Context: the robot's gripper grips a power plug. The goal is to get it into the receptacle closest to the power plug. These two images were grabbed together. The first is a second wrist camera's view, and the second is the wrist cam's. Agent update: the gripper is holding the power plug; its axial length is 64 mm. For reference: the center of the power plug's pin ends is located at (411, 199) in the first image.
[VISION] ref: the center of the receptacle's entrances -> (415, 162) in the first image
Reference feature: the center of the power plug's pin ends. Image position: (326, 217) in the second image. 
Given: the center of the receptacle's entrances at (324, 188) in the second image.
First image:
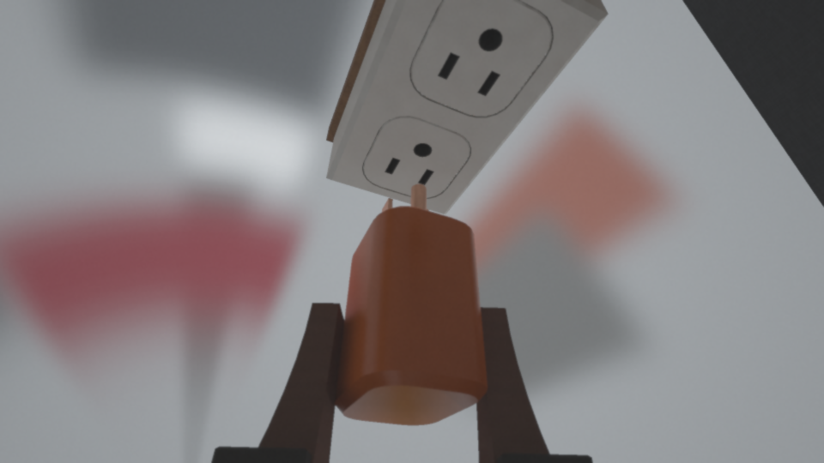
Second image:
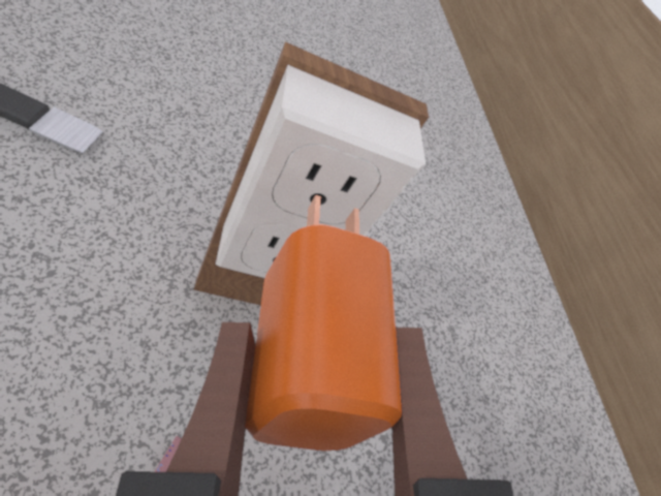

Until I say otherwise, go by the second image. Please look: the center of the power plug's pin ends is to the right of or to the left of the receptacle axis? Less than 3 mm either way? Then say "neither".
neither
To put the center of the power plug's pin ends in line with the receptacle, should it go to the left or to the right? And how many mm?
Left, 1.0 mm
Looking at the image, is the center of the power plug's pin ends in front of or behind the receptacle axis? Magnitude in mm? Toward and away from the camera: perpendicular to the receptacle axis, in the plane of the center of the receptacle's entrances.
In front, 2.1 mm
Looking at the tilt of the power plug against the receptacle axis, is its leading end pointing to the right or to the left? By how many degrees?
0°
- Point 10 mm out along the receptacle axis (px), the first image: (414, 183)
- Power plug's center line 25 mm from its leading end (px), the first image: (409, 265)
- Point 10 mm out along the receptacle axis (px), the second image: (324, 210)
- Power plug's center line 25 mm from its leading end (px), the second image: (324, 285)
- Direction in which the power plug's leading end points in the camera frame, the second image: [0.02, -0.80, 0.59]
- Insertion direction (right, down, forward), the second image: [0.02, -0.80, 0.59]
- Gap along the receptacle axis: 15.0 mm
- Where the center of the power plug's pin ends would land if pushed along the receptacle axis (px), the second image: (327, 184)
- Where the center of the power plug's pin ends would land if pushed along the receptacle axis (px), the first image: (412, 166)
